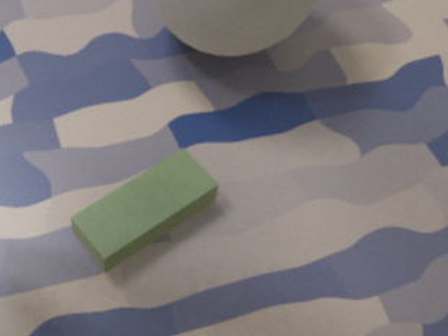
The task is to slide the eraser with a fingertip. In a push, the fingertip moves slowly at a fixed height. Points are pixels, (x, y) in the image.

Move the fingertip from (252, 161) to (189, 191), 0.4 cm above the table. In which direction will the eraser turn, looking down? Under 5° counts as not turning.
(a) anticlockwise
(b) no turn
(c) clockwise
b

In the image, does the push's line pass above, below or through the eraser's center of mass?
Through it

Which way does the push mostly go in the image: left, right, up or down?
left
